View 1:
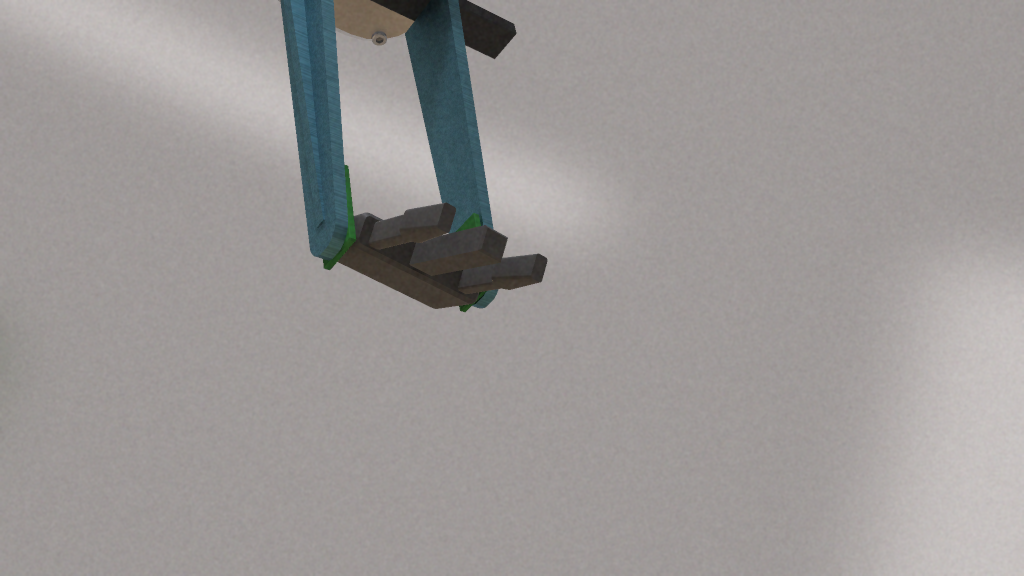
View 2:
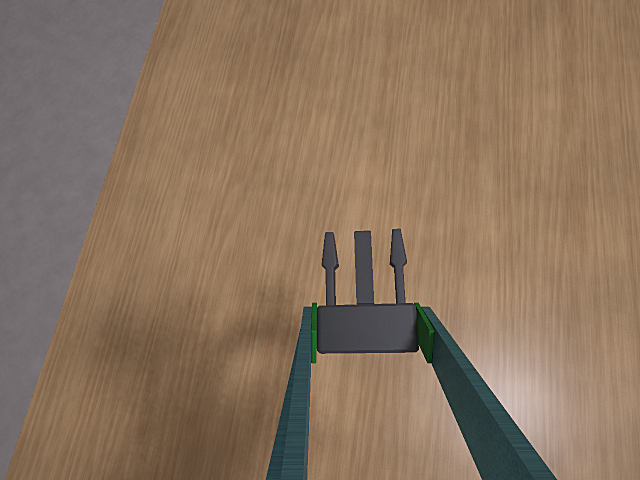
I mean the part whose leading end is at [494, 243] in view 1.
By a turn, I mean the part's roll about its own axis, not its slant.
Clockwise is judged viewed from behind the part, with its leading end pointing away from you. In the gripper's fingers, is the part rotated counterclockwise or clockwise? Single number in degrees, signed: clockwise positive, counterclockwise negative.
-8
